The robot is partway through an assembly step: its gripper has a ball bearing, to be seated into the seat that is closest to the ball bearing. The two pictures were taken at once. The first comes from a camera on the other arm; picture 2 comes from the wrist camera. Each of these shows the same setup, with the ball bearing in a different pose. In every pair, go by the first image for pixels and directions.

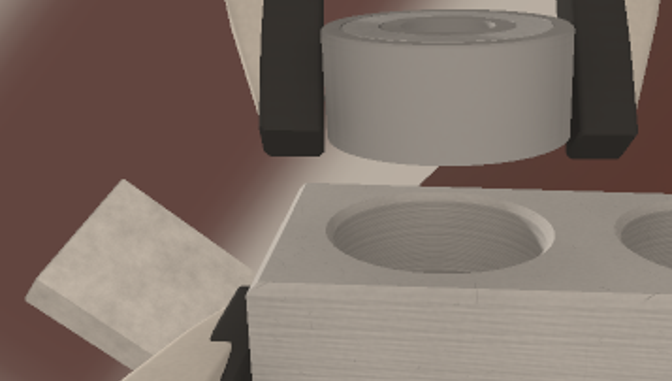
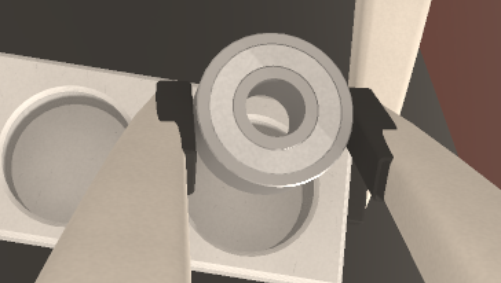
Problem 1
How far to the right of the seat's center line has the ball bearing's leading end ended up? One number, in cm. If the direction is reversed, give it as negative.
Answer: +0.1
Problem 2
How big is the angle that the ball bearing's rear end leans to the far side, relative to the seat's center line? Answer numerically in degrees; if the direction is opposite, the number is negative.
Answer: +1
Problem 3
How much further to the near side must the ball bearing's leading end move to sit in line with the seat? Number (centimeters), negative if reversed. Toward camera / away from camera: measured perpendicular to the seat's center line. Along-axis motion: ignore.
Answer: -1.1
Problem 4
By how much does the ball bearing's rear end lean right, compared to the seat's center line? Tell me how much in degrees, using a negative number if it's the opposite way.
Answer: -2
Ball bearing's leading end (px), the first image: (448, 132)
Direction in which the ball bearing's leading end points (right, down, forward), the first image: [0.01, 0.91, 0.42]

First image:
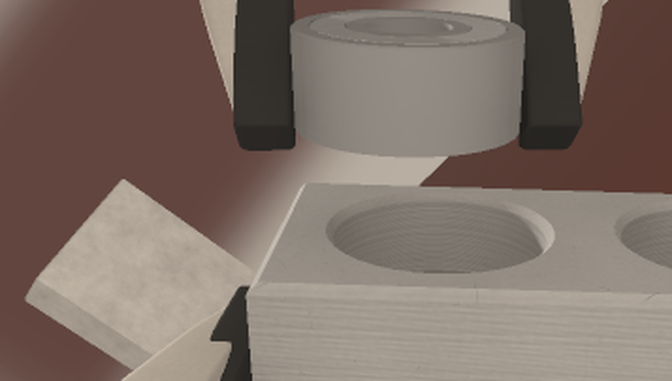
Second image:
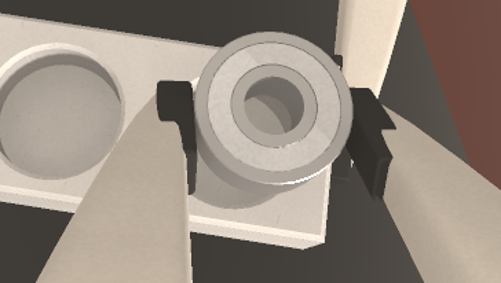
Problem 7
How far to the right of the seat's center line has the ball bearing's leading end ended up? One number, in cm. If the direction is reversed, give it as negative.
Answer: -0.5
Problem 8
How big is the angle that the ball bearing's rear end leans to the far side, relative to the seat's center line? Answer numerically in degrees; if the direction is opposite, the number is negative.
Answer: 0
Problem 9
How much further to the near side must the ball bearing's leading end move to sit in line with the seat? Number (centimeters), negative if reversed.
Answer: -0.1
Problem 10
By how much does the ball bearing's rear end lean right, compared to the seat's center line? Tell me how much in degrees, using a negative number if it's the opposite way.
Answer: 0
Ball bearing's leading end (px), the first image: (407, 125)
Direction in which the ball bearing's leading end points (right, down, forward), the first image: [-0.03, 0.90, 0.44]
